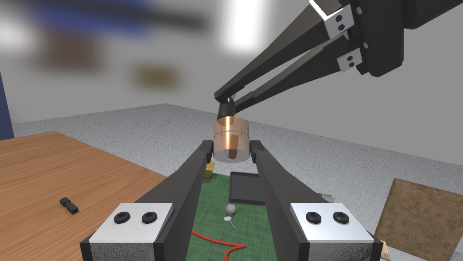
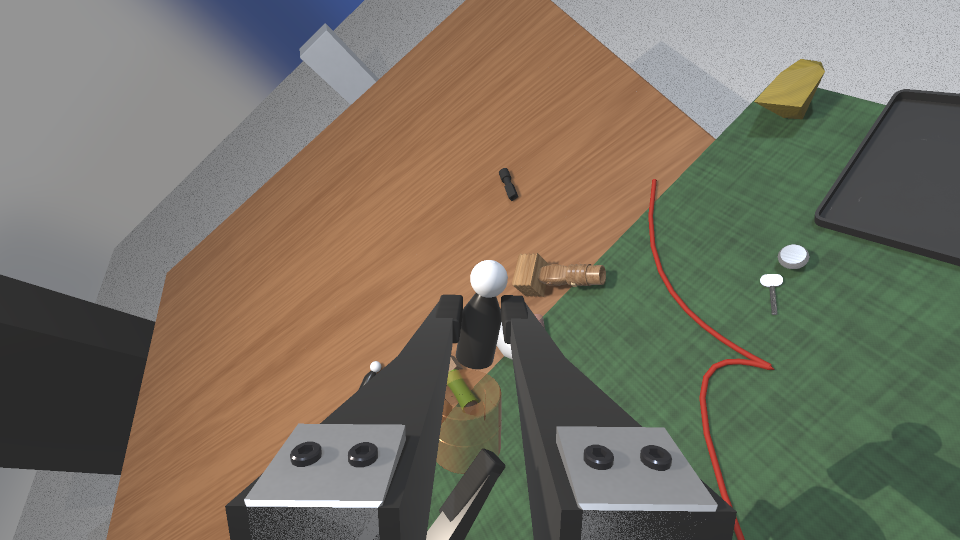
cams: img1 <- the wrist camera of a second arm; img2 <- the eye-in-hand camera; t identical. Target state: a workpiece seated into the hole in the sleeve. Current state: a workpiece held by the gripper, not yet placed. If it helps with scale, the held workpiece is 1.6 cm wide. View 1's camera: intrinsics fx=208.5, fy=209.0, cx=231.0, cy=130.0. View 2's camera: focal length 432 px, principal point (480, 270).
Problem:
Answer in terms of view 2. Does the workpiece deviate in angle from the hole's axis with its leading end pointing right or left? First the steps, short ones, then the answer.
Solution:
Leading end at (474, 357)
30 mm back along its center line: (485, 295)
If it were straight, that would be at (472, 294)
The difference has a component of 13.2 px right
At about 2.57 px/mm, that's 13.2 / 2.57 = 5.1 mm
Its tail end leans asin(5.1 / 30) = 10° that way, so its leading end points left
=> Left
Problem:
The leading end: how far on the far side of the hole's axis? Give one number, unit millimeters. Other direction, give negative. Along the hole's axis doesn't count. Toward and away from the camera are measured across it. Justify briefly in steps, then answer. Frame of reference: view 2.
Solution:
View 2: leading end at (474, 357), hole at (464, 392)
View 1: leading end at (225, 121), hole at (231, 125)
Let g be the gap along the axis, d the offset away from view 2's camera, and s the offset to the right in view 2
s ≈ 4.7 mm
In view 2 it looks 13.6 mm out along the axis: 0.75 g + 0.66 d - 0.01 s = 13.6
In view 1 it looks 3.4 mm out along the axis: 0.87 g - 0.27 d - 0.42 s = 3.4
Solving: g = 9.3 mm, d = 10.1 mm
=> 10.1
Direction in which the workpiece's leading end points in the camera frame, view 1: [-0.10, 0.80, -0.59]
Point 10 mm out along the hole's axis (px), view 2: (463, 372)
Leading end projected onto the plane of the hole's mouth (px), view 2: (474, 375)
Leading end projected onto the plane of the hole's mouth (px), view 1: (225, 130)
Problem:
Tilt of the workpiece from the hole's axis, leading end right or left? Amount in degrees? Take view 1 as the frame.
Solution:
6° left
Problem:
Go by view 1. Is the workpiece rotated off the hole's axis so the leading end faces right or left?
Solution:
Left
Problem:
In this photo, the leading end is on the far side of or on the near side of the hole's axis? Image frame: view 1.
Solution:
Far side
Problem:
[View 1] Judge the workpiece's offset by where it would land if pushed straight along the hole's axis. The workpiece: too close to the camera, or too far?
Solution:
Too far
